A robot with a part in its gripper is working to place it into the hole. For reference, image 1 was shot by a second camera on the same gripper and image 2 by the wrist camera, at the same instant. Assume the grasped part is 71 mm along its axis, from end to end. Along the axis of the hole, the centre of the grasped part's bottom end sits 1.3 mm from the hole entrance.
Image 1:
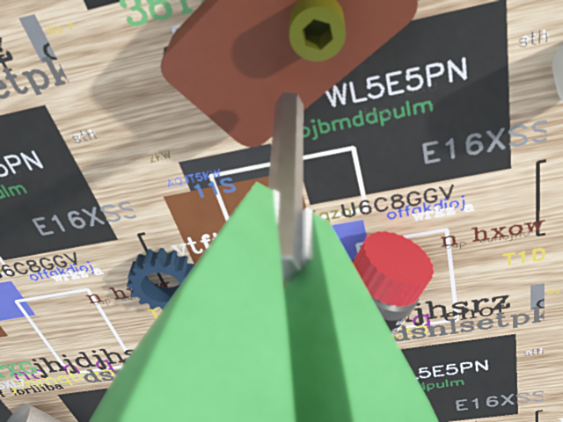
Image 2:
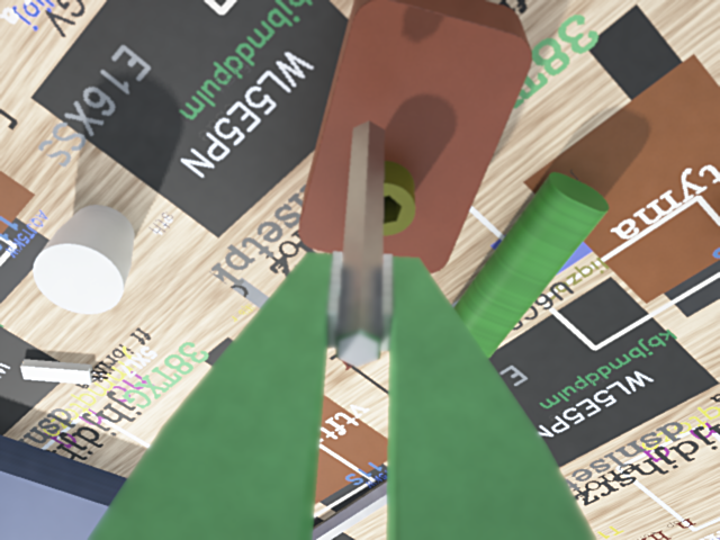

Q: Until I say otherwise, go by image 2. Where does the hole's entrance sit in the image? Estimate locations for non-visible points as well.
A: (384, 210)
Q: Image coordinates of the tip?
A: (368, 135)
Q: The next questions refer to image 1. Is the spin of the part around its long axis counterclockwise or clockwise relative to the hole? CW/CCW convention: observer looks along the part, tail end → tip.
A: counterclockwise
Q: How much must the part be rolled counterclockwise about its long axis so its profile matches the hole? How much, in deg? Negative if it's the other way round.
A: -13
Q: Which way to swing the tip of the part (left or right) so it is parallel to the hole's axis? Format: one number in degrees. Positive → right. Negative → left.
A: 0
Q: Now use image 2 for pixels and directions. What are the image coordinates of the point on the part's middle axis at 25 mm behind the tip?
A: (365, 194)
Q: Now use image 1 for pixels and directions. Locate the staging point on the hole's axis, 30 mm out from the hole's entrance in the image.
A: (319, 84)
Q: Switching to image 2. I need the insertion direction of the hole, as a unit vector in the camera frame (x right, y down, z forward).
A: [0.04, -0.62, 0.79]
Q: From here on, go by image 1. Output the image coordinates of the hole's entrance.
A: (317, 34)
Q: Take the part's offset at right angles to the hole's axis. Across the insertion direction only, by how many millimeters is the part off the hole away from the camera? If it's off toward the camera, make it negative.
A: +20.0 mm
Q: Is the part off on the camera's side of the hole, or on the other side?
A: the other side
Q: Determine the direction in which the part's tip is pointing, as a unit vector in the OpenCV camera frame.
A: [0.04, -0.62, 0.79]
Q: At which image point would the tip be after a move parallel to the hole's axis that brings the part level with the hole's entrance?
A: (289, 101)
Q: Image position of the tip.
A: (289, 103)
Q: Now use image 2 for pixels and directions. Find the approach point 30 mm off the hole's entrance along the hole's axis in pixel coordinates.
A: (383, 286)
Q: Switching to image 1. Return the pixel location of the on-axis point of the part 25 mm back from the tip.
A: (287, 148)
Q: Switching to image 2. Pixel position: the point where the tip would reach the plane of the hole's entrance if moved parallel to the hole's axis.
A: (368, 133)
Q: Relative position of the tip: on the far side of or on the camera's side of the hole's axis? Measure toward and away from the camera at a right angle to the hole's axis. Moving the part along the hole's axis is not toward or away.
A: camera's side
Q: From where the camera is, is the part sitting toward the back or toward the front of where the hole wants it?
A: front
